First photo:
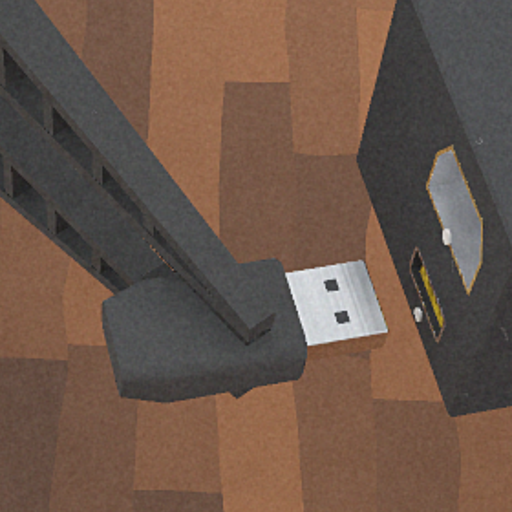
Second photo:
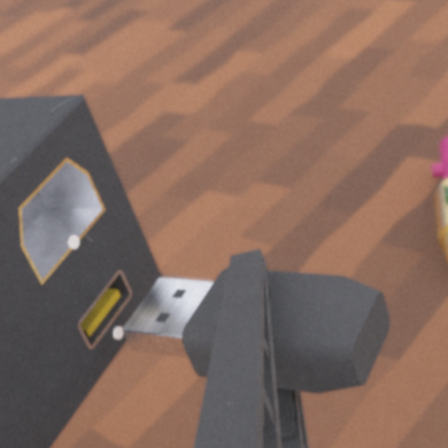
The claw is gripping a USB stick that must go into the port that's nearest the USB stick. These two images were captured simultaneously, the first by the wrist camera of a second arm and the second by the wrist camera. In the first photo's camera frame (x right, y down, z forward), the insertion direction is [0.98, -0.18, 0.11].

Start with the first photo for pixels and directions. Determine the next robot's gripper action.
It's lined up and straight, so push it straight in.
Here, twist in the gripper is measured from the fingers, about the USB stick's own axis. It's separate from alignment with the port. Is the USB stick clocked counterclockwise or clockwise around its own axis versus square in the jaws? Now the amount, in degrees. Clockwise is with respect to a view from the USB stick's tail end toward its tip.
0°
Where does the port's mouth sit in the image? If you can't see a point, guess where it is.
[427, 294]
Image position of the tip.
[374, 303]
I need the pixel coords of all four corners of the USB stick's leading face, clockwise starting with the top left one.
[364, 258], [389, 330], [383, 348], [359, 277]
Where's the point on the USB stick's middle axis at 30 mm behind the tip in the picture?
[162, 340]
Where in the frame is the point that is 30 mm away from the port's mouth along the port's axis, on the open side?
[217, 330]
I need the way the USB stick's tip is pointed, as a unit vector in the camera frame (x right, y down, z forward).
[0.98, -0.18, 0.11]
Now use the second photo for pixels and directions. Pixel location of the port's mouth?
[105, 308]
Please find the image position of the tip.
[145, 313]
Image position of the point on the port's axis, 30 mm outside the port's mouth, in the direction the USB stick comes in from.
[273, 327]
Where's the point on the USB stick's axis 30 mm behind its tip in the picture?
[323, 332]
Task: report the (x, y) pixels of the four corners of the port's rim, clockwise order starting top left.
[119, 272], [130, 294], [91, 347], [79, 324]
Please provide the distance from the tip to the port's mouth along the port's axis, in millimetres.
7.7 mm
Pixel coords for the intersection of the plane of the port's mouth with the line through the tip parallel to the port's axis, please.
[105, 308]
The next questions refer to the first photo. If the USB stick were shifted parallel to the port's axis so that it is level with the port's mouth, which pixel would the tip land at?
[427, 294]
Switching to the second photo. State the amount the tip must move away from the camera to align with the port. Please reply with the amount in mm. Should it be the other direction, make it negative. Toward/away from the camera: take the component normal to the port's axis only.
0.0
